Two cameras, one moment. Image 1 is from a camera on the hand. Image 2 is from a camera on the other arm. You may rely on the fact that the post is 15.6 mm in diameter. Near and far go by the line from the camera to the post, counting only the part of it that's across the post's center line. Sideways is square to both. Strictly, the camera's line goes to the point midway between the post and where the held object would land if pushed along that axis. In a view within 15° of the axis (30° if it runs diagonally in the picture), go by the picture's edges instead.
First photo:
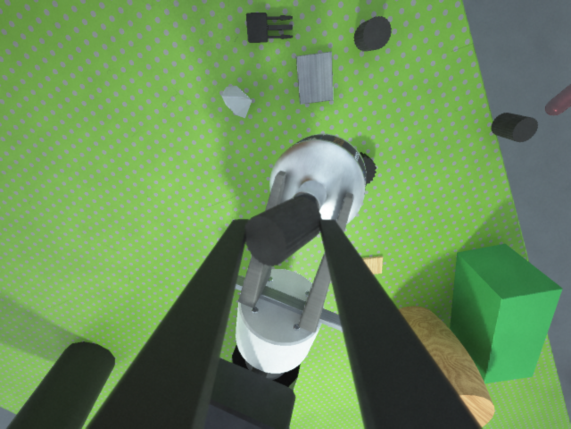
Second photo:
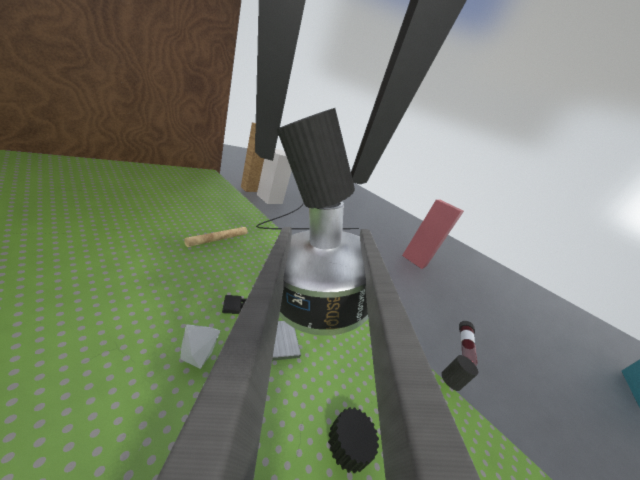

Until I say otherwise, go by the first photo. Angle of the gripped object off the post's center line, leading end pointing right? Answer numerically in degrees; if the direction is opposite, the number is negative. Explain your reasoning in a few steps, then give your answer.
Leading end at (302, 218)
30 mm back along its center line: (264, 241)
If it were straight, that would be at (285, 248)
The difference has a component of 21.9 px left
At about 2.5 px/mm, that's 21.9 / 2.5 = 8.8 mm
Its rear end leans asin(8.8 / 30) = 17° that way, so its leading end points right
Answer: 17
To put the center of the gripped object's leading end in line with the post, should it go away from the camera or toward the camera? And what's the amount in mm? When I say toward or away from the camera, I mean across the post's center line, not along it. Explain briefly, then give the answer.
The first photo: leading end at (302, 218), post at (304, 206)
The second photo: leading end at (329, 195), post at (326, 202)
Let g be the gap along the axis, d the offset away from the first photo's camera, and s the offset to the right in the first photo
s ≈ 1.9 mm
In the first photo it looks 5.3 mm out along the axis: 0.42 g + 0.91 d - 0.01 s = 5.3
In the second photo it looks 2.9 mm out along the axis: 0.94 g - 0.32 d - 0.07 s = 2.9
Solving: g = 4.5 mm, d = 3.8 mm
Answer: Toward, 3.8 mm
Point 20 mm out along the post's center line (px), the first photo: (294, 223)
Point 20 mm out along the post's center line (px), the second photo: (327, 155)
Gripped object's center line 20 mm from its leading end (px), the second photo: (314, 147)
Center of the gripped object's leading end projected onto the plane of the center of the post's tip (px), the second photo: (328, 206)
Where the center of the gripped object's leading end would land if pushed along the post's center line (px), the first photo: (304, 214)
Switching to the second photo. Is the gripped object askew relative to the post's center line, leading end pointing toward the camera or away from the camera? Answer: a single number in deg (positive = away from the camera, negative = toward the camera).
3
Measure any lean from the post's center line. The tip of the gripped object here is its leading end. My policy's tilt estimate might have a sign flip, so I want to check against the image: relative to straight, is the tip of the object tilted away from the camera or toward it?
The tip is tilted away from the camera.
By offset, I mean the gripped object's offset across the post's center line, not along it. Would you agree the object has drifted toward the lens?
Yes
